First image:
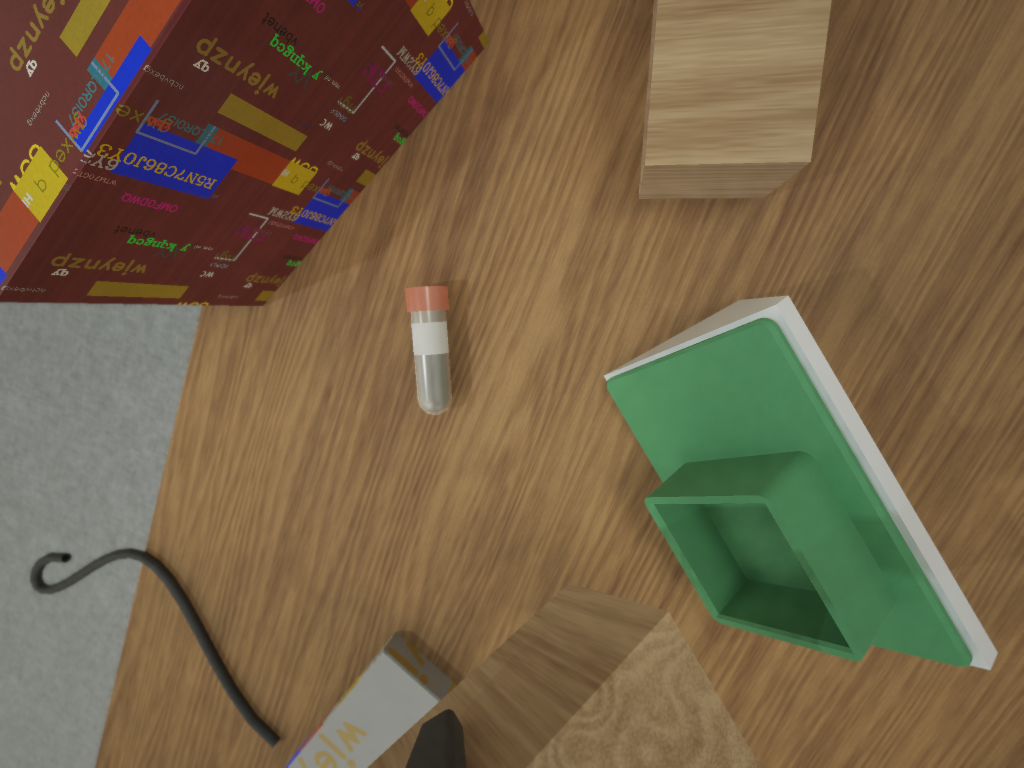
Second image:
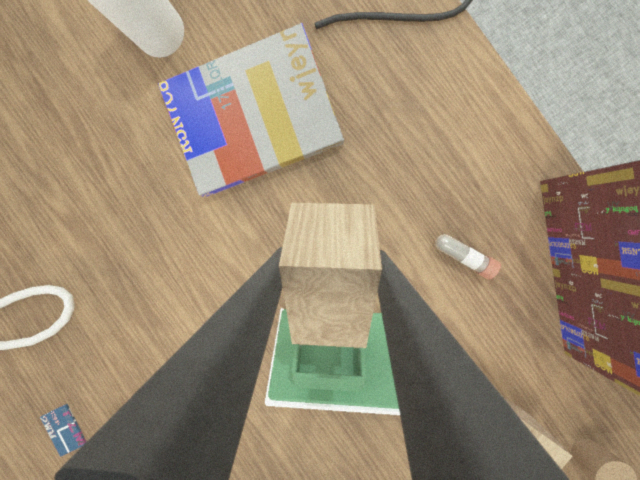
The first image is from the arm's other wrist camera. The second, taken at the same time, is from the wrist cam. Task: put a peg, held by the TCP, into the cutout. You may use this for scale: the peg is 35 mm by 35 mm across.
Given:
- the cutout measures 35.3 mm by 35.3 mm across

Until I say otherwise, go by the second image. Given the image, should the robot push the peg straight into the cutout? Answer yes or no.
Yes. It's lined up and straight, so guide it straight in.
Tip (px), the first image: (653, 665)
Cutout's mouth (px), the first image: (737, 568)
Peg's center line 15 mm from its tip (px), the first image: (605, 720)
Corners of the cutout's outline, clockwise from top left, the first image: (652, 505), (763, 506), (848, 650), (717, 615)
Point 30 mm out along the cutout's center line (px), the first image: (660, 656)
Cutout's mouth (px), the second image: (329, 342)
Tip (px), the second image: (329, 313)
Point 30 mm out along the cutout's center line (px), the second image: (329, 315)
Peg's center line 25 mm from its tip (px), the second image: (330, 283)
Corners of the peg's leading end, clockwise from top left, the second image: (299, 284), (362, 286), (366, 347), (292, 343)
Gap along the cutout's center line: 33 mm
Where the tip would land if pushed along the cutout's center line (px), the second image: (329, 342)
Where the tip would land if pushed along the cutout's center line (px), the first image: (737, 568)
